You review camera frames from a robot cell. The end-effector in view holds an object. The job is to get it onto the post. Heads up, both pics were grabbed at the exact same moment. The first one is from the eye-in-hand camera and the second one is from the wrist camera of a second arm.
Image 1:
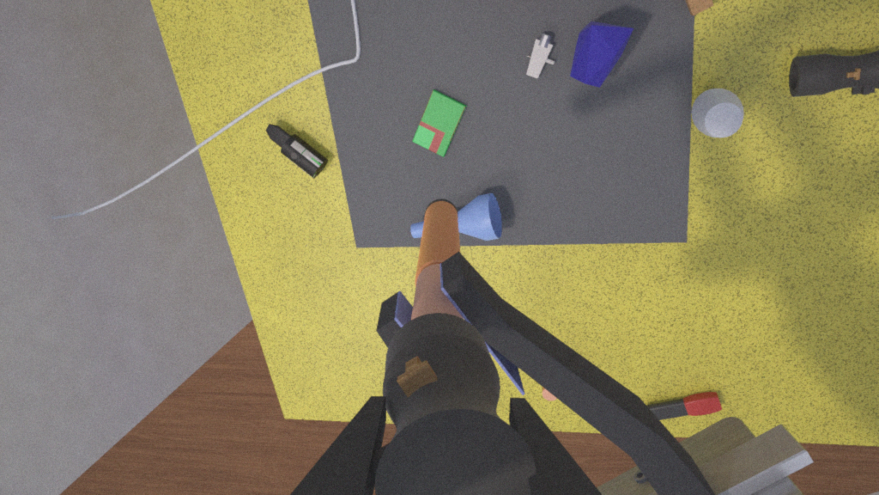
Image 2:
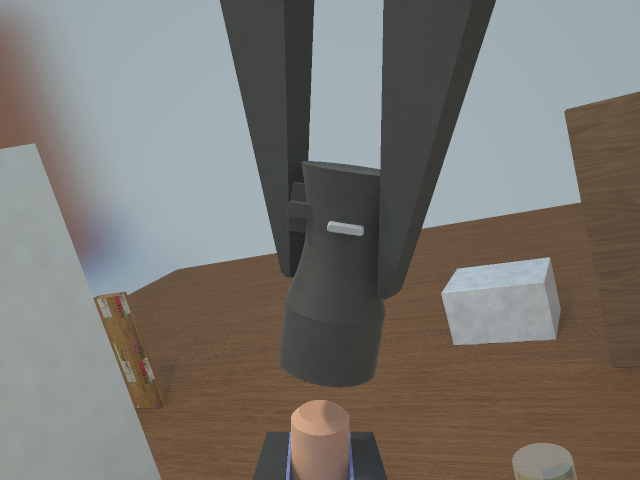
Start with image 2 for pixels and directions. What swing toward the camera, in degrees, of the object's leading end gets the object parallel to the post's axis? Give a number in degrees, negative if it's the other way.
-3
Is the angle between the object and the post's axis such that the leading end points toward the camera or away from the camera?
Toward
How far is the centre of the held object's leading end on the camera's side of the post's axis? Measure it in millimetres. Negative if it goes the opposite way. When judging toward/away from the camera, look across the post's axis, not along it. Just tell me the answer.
-1.4
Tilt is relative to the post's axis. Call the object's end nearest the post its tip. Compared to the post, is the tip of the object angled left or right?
Left.
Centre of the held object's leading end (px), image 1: (437, 362)
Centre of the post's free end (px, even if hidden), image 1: (436, 346)
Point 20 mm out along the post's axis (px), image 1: (434, 387)
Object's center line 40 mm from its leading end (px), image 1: (451, 454)
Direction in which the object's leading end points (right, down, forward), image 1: [-0.06, -0.19, 0.98]
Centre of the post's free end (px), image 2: (320, 411)
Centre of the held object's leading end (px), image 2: (326, 364)
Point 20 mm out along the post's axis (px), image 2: (320, 336)
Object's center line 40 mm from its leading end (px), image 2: (349, 205)
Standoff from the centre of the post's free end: 12.0 mm
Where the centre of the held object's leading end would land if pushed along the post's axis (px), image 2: (326, 408)
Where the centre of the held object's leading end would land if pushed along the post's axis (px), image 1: (438, 339)
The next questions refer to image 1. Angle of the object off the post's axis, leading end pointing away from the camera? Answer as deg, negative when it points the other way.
6
